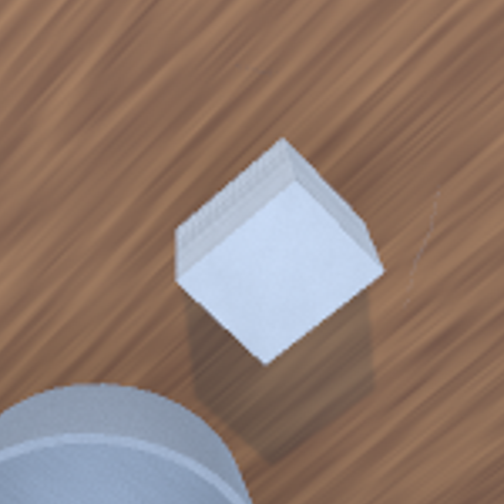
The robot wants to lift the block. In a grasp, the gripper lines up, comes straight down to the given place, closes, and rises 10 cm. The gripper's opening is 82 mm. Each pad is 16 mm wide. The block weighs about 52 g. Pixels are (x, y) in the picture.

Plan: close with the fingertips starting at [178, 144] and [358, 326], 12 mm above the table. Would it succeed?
Yes.
